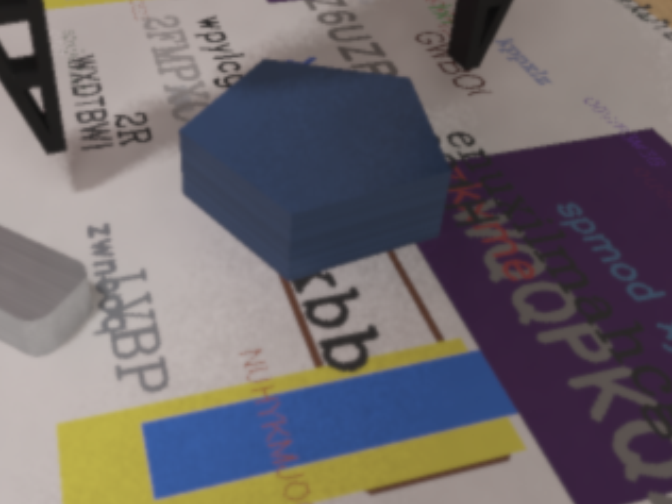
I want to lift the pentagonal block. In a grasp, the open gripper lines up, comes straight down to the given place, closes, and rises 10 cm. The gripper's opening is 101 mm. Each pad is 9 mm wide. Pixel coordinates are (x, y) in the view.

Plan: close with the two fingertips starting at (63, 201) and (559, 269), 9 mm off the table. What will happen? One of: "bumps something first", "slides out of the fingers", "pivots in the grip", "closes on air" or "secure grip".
slides out of the fingers
